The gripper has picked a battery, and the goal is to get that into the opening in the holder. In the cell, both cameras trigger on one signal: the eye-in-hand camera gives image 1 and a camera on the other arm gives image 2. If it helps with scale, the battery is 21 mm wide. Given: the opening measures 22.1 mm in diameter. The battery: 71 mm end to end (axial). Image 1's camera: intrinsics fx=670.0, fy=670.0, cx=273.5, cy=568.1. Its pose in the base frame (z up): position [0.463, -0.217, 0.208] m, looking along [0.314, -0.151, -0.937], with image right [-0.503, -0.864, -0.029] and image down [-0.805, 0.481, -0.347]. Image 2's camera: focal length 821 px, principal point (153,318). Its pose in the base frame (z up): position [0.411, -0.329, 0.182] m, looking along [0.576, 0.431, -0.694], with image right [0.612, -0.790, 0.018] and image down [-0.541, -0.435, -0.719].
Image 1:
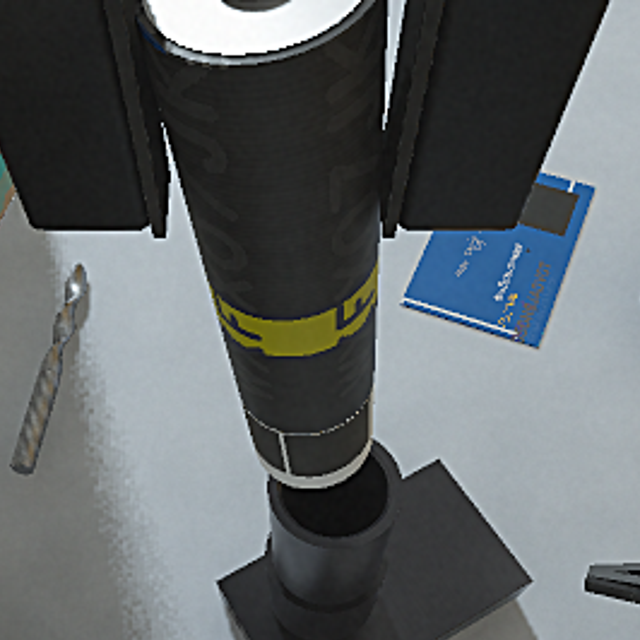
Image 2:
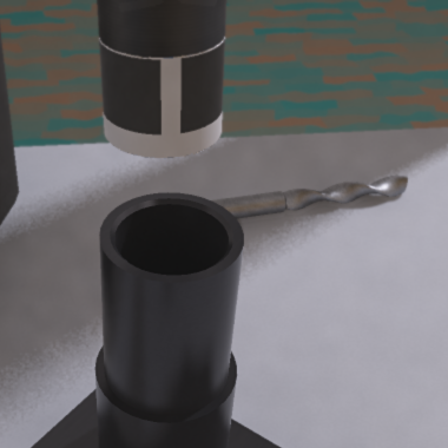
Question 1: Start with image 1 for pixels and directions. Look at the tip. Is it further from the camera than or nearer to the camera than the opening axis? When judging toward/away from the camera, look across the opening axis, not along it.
nearer

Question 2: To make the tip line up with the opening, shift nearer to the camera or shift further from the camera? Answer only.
further

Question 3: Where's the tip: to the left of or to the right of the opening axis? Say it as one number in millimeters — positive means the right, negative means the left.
-5.0

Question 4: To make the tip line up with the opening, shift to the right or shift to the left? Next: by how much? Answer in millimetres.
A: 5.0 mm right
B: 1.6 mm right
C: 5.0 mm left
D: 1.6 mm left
A

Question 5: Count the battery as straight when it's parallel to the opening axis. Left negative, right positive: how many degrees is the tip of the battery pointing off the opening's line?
5°

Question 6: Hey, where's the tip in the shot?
(312,436)

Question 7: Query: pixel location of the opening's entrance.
(335,486)

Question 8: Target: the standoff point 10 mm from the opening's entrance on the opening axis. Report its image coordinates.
(338,462)

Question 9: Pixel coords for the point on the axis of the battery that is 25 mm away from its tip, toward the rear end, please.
(301,343)

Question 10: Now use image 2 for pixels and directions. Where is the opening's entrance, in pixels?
(171,234)

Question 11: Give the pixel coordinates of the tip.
(162,131)

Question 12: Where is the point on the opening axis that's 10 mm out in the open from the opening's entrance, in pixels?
(173,191)

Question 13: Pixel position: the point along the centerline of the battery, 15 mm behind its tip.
(162,49)

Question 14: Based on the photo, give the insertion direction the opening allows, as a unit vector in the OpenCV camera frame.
[-0.02, 0.72, 0.69]

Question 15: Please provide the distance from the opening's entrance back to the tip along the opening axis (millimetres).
19.8

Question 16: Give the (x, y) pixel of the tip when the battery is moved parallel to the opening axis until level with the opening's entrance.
(160,220)

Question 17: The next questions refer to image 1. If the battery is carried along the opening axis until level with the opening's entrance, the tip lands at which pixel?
(310,487)
